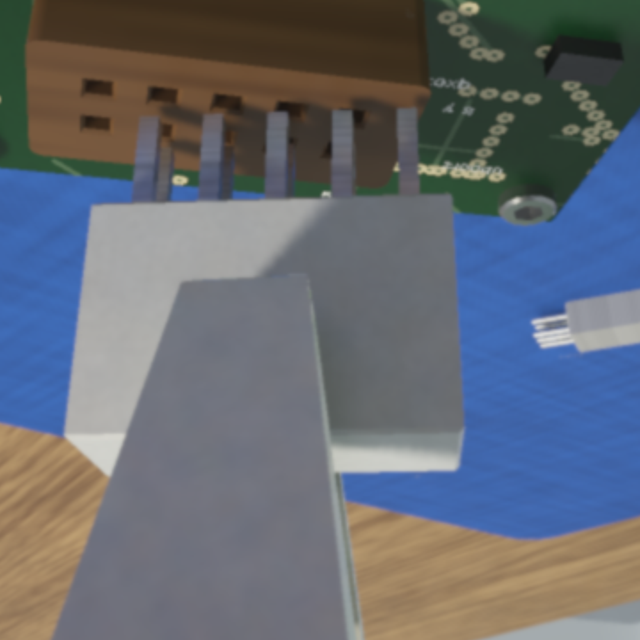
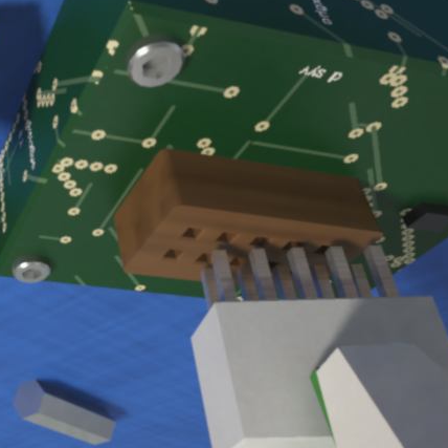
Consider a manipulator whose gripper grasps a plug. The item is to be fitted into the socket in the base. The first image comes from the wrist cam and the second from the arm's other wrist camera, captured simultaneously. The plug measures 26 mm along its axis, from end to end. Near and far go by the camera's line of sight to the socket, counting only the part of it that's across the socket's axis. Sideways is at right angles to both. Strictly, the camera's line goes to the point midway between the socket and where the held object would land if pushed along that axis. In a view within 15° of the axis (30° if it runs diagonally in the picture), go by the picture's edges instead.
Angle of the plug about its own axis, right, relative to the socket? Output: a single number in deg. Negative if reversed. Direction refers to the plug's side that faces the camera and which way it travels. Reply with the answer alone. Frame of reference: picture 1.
-16
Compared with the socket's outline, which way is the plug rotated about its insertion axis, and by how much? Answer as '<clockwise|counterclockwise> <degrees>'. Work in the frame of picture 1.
counterclockwise 16
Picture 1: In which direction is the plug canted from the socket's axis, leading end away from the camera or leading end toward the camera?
toward
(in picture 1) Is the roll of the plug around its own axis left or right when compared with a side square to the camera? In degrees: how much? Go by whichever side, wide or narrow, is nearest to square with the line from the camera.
7 degrees left
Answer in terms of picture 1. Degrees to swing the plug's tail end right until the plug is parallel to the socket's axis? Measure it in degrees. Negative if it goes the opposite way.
0
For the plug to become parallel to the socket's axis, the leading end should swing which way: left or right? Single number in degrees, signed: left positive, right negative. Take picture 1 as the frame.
0
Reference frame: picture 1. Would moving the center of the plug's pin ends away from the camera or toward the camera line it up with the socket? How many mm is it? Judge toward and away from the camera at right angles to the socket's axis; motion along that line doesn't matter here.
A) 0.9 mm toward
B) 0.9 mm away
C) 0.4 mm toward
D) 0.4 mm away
B
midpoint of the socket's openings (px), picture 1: (224, 122)
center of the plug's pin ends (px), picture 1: (281, 133)
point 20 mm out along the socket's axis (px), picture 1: (211, 350)
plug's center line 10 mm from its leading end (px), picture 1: (278, 245)
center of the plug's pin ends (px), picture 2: (287, 260)
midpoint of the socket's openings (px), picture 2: (248, 253)
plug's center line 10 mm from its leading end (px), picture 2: (306, 326)
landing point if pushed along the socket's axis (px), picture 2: (284, 251)
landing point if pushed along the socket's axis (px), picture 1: (282, 118)
